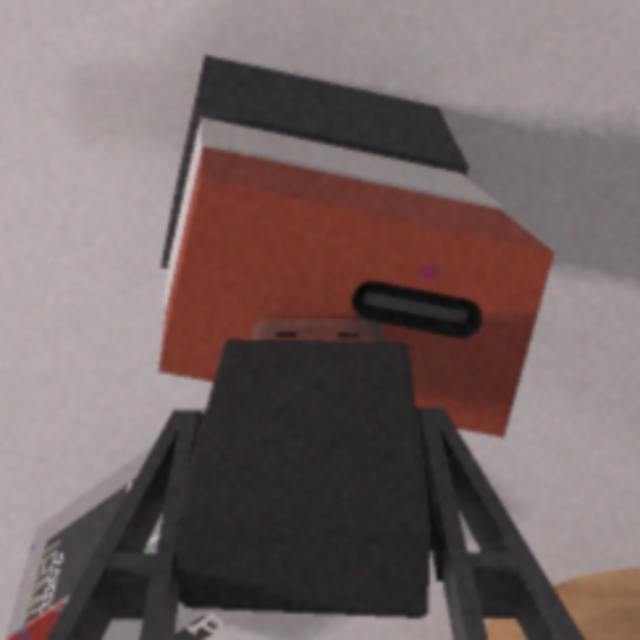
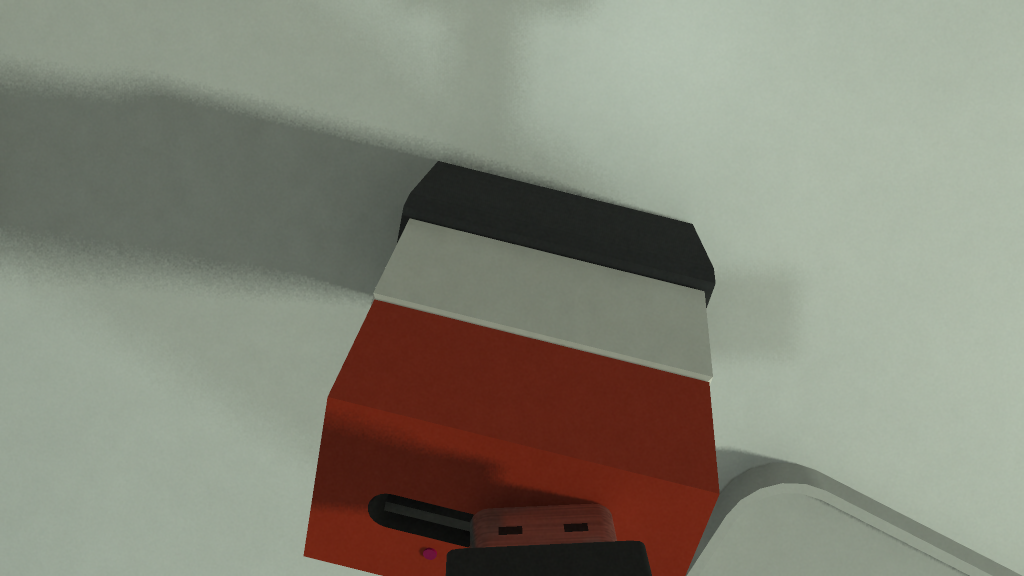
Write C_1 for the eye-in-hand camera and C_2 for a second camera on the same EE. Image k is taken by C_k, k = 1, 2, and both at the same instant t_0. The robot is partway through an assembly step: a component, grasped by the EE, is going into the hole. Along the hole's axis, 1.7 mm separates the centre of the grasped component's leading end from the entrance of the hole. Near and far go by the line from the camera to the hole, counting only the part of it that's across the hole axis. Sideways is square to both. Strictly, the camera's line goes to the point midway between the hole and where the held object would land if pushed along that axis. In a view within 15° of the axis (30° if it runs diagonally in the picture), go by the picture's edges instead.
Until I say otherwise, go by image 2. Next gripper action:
Tilt the component's rear end 7° left and 7° away from the camera, pivoting on its tip. Turn it 14° clockwise, as seen from its rear end. Move the component 14.4 mm left and 5.7 mm away from the camera. Then slide it straight in.

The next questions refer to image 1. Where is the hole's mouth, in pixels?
(417, 309)

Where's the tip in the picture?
(319, 335)

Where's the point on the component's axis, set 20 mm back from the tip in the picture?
(313, 407)

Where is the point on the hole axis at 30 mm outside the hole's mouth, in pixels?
(472, 396)

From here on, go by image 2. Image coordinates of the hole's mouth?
(437, 522)

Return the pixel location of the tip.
(541, 522)

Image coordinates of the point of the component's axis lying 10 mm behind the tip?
(545, 568)

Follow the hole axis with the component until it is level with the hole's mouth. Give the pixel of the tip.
(542, 513)

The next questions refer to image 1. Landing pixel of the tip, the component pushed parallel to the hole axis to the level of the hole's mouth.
(317, 331)
